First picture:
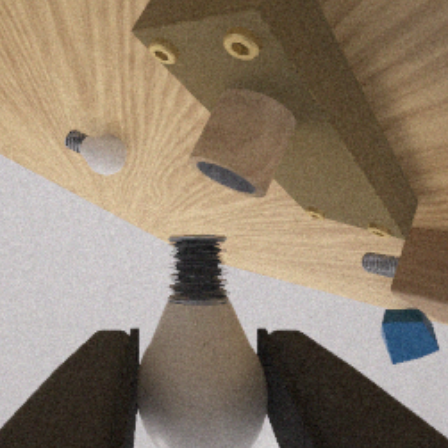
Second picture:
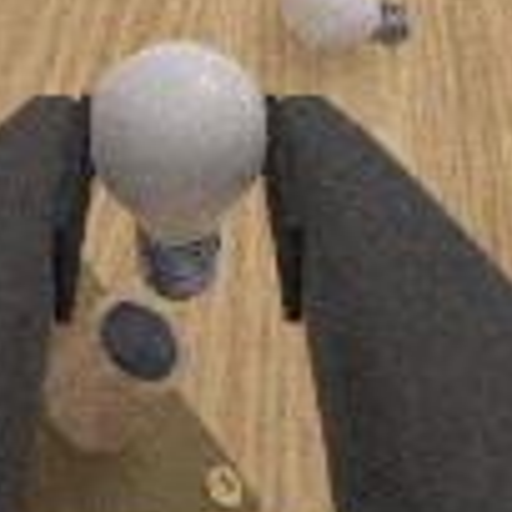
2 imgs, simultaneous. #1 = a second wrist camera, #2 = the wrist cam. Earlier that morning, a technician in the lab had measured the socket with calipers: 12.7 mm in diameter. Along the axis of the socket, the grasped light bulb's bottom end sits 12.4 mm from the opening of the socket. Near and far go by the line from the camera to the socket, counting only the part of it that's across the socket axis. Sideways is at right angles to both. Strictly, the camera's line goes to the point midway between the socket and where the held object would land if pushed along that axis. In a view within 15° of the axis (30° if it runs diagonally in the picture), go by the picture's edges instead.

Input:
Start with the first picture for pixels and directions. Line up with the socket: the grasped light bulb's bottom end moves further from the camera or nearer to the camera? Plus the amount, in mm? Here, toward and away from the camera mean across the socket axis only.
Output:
nearer, 3.7 mm
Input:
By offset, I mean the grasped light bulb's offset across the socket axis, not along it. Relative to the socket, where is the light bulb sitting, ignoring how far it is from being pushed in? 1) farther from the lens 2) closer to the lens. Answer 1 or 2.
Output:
1
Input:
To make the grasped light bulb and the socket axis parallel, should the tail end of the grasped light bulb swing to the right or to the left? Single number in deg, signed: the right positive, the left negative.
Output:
-26.9
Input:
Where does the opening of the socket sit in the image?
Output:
(225, 178)
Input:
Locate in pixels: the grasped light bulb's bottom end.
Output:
(197, 236)
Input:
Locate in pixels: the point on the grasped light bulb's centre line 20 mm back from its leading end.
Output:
(199, 349)
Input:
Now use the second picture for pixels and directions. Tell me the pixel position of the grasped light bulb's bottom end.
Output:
(178, 268)
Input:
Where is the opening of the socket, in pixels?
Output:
(139, 340)
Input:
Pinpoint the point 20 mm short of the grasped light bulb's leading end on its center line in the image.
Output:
(178, 167)
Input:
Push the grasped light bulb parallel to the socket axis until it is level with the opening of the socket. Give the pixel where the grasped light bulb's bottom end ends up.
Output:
(140, 318)
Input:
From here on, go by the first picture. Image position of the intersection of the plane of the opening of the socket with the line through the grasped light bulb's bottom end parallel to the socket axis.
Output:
(222, 181)
